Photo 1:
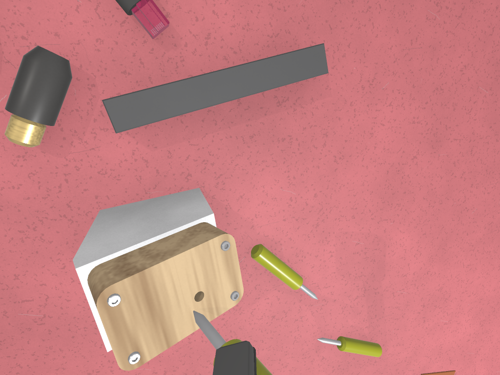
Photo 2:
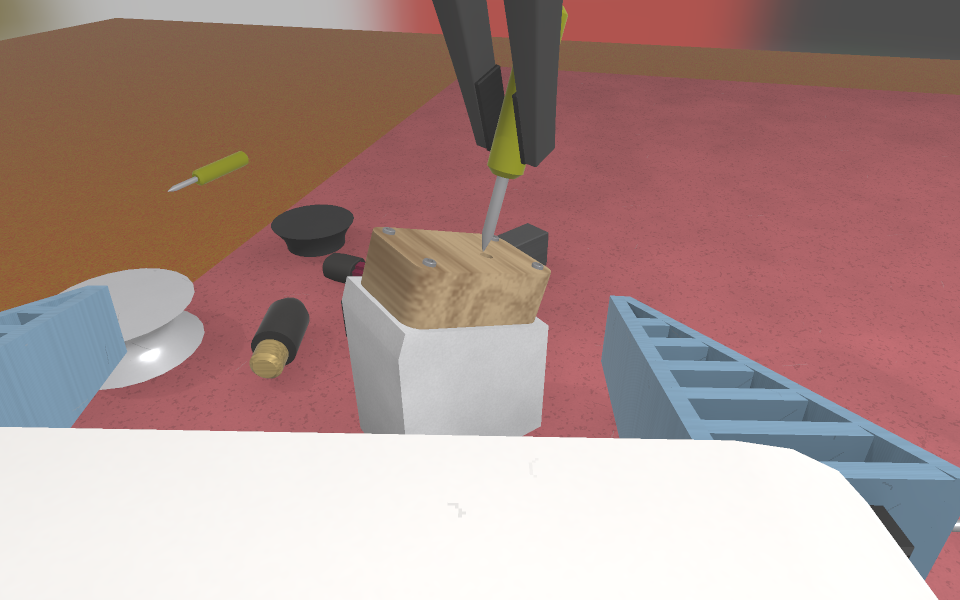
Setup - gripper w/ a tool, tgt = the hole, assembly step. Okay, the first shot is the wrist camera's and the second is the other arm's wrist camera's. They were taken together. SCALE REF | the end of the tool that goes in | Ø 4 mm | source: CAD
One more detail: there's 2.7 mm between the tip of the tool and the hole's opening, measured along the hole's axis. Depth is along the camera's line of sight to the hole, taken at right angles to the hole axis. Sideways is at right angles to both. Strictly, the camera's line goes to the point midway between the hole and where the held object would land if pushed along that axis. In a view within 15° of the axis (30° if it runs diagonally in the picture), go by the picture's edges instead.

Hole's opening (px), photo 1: [199, 296]
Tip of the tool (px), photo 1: [193, 311]
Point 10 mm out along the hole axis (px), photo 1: [211, 308]
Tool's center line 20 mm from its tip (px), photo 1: [217, 341]
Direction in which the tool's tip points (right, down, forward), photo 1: [-0.58, -0.18, 0.80]
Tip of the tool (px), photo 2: [483, 251]
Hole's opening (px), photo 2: [486, 255]
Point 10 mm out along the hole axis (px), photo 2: [494, 228]
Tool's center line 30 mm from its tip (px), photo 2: [506, 163]
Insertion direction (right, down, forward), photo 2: [-0.27, 0.90, 0.35]
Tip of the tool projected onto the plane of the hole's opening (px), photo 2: [480, 258]
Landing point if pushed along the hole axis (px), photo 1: [190, 307]
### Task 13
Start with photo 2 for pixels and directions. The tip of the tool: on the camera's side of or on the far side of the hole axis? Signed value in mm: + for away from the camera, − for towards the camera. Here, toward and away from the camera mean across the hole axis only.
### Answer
-5.3
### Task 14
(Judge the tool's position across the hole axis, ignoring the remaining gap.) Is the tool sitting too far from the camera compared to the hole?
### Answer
No
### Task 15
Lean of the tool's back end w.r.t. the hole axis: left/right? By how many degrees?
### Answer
Left, 1.4 degrees
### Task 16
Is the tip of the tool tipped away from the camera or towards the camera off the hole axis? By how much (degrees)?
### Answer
Away, 1.5 degrees
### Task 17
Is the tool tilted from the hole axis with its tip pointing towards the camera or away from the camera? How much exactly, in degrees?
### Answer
Away, 1.5 degrees
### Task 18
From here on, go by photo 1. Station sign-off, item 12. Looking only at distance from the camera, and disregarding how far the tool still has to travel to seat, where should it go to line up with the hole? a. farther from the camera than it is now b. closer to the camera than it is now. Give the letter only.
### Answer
b
